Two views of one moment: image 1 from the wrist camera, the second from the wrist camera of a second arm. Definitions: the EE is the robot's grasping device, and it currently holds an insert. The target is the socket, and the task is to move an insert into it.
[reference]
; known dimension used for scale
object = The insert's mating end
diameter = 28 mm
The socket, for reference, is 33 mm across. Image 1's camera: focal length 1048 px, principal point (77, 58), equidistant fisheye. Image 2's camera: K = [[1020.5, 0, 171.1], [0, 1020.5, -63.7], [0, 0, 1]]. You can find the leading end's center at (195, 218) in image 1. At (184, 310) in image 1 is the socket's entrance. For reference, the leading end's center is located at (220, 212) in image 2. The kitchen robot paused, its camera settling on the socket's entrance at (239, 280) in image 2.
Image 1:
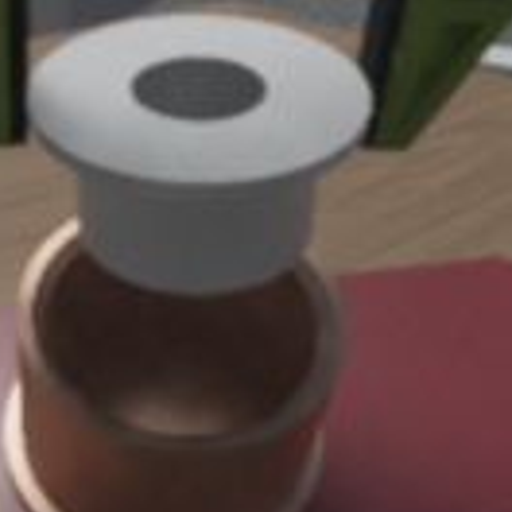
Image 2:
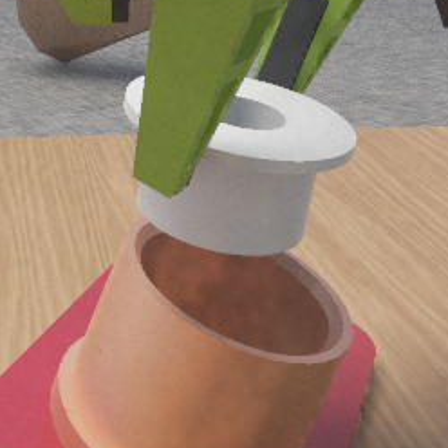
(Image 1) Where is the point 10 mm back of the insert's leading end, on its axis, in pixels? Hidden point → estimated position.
(197, 146)
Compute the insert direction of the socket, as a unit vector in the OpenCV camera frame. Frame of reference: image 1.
[-0.03, 0.80, 0.60]
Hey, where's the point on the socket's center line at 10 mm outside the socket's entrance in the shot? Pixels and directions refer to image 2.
(262, 227)
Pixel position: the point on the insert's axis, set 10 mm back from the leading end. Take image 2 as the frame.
(231, 155)
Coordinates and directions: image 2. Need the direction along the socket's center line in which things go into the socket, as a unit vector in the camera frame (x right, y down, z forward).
[-0.36, 0.92, 0.18]
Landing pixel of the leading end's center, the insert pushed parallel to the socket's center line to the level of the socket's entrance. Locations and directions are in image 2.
(202, 254)
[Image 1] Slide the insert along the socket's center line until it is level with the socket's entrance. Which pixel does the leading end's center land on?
(188, 264)
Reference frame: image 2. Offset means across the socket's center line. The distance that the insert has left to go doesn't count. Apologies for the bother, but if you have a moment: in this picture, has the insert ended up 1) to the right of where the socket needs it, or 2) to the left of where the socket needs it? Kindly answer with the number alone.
2
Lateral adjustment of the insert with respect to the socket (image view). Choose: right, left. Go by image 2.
Right
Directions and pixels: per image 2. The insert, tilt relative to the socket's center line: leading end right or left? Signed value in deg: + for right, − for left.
11
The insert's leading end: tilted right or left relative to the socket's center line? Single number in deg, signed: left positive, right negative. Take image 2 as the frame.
-11
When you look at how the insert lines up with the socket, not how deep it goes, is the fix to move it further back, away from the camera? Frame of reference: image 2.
No
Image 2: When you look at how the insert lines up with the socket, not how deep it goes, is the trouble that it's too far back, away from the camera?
Yes
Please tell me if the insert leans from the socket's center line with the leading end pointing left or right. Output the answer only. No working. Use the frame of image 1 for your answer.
Right
